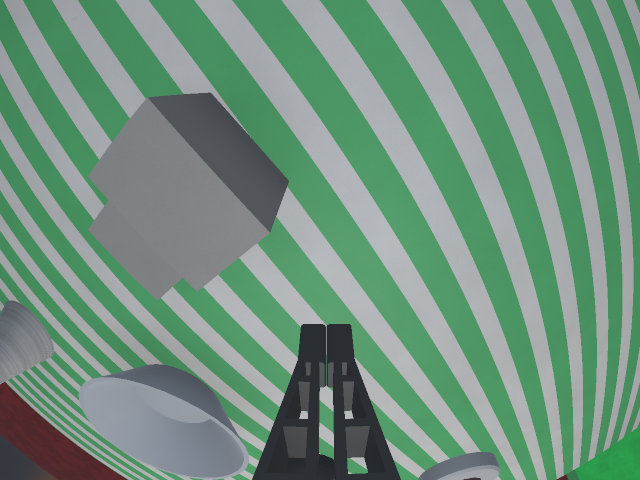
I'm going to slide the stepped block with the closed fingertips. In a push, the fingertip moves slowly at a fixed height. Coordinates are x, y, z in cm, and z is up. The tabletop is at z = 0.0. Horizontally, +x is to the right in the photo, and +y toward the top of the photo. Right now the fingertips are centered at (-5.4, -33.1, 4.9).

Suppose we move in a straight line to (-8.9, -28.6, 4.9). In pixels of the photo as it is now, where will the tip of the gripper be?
(221, 233)

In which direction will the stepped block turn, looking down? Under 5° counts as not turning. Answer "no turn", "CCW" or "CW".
CCW

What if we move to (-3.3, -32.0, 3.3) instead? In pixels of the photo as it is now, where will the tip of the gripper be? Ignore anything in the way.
(376, 293)

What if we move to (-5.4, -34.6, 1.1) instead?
(325, 309)

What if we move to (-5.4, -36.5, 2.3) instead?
(325, 352)
